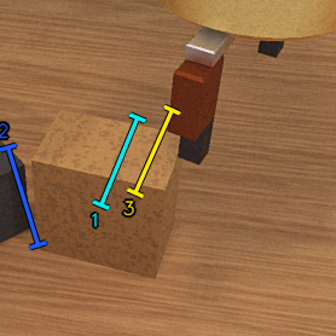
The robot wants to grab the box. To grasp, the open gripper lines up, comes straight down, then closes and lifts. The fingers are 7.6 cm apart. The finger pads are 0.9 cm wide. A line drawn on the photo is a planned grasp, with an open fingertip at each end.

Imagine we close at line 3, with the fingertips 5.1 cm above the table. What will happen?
A finger hits the box on the way in.
